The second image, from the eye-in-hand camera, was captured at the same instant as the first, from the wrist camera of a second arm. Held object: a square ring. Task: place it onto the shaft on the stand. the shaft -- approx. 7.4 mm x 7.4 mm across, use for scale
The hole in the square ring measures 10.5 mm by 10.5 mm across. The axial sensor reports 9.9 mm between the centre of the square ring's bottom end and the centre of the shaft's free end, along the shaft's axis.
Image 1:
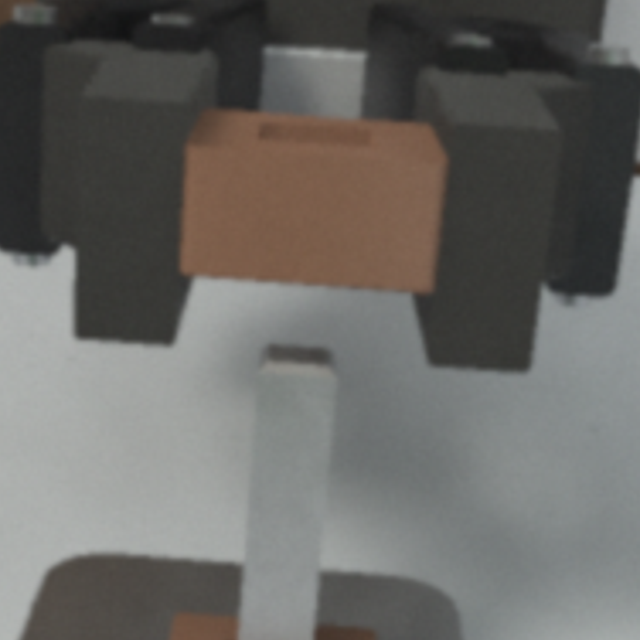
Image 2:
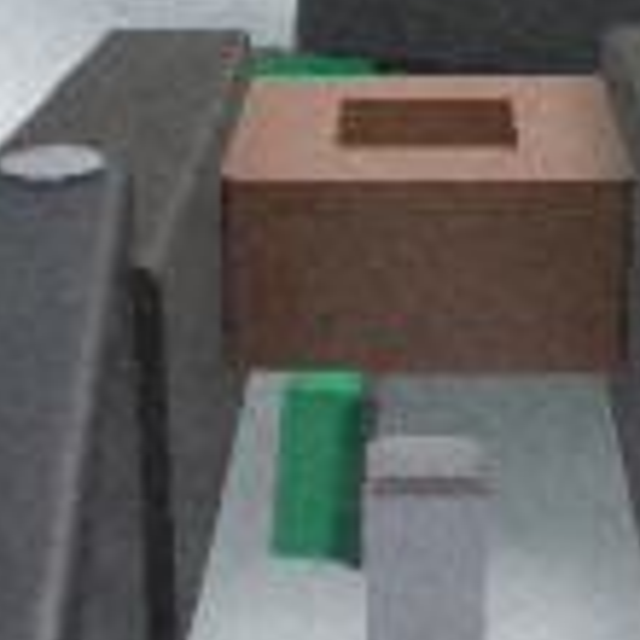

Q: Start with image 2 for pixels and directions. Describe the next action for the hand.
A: It's lined up and straight, so slide it straight on.

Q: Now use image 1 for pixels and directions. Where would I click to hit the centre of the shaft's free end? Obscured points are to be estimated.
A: (298, 354)

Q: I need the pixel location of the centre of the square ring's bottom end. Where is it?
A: (307, 256)

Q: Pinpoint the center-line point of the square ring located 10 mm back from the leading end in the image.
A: (315, 149)

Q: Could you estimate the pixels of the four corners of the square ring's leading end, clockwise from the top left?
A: (197, 222), (418, 238), (435, 295), (178, 276)

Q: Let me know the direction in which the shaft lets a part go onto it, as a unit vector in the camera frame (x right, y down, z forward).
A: [-0.06, 0.94, 0.33]

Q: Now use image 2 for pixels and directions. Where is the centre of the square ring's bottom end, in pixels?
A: (425, 302)

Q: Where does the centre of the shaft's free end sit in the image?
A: (426, 456)

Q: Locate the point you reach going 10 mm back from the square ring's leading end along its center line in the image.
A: (426, 145)

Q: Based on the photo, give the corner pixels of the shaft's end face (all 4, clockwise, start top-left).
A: (381, 436), (471, 437), (473, 477), (379, 477)

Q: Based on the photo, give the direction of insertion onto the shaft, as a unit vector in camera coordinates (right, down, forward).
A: [0.00, 0.95, 0.30]

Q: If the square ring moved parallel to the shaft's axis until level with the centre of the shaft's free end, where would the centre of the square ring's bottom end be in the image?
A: (425, 451)

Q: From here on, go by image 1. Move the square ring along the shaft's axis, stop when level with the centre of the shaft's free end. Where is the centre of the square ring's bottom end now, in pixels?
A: (298, 357)
